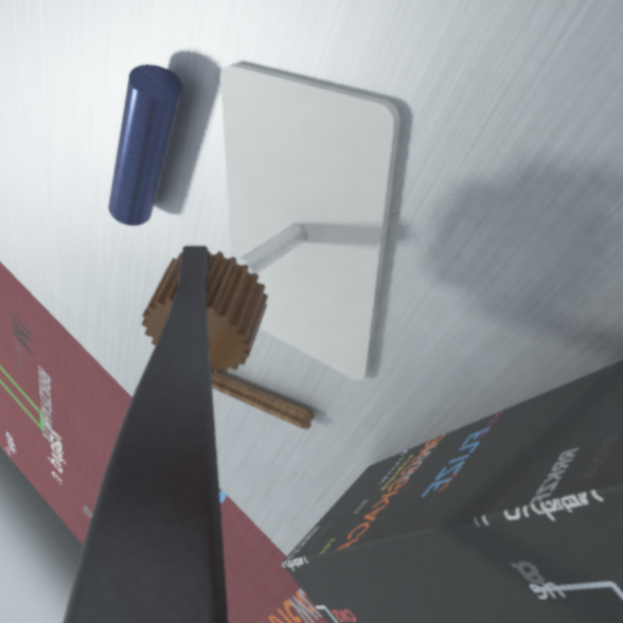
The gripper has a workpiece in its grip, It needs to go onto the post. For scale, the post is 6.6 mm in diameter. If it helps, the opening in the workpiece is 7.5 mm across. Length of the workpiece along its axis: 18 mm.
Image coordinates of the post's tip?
(243, 269)
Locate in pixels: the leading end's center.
(216, 288)
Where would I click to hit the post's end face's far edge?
(238, 272)
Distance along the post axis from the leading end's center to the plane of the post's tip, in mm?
11.4 mm
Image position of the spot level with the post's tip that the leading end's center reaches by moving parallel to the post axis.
(244, 269)
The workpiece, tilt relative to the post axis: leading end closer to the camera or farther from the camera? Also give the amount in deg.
11° farther
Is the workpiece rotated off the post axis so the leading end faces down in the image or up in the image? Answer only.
up
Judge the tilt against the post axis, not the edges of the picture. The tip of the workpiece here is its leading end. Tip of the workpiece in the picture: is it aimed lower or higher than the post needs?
higher
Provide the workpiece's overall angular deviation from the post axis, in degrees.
27
